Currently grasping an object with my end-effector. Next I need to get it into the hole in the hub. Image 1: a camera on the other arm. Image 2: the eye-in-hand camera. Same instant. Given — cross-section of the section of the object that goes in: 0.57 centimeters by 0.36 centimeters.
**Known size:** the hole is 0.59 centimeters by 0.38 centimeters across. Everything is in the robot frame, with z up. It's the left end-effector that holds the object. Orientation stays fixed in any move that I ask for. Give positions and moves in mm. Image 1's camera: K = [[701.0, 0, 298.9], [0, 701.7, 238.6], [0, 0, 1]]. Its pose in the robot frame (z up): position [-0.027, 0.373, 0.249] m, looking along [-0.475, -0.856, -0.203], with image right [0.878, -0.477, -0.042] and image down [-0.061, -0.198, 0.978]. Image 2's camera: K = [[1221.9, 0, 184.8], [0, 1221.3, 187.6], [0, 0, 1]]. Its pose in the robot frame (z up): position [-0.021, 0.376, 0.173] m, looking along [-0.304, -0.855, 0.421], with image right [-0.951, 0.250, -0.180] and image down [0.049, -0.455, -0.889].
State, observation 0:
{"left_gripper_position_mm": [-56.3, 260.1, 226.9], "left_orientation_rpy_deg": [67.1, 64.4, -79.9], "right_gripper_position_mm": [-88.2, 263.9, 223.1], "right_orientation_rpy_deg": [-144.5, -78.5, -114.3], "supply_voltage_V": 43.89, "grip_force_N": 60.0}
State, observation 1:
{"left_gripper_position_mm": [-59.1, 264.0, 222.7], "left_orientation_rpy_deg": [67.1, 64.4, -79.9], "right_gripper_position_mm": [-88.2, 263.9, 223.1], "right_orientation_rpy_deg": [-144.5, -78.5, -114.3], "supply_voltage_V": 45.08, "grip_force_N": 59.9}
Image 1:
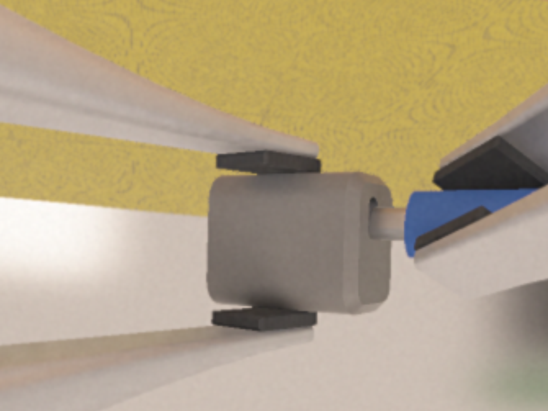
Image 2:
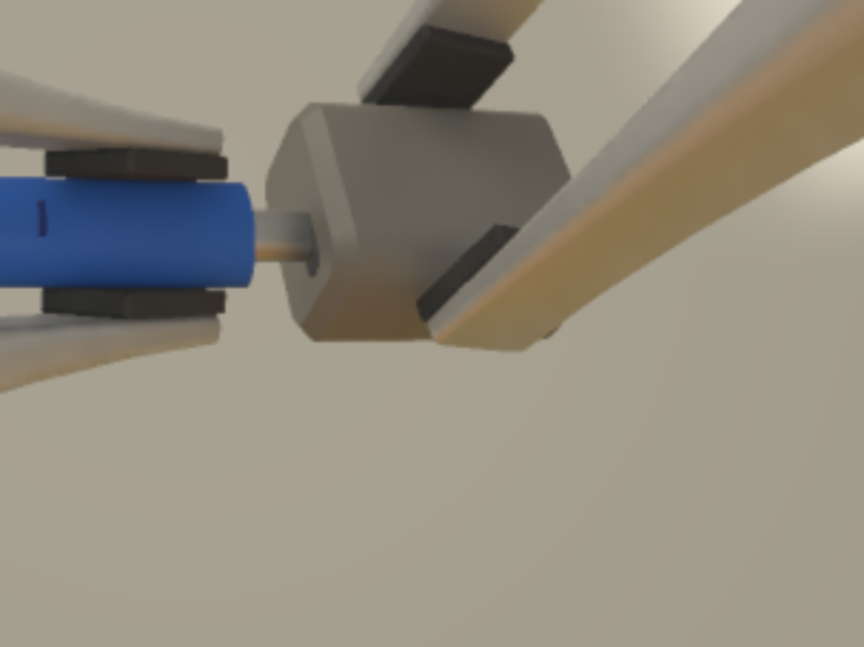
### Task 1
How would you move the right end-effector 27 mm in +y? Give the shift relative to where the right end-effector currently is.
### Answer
[0.0, 27.0, 0.0]
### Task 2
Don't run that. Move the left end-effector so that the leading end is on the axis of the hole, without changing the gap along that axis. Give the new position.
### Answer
[-59.0, 264.0, 221.0]
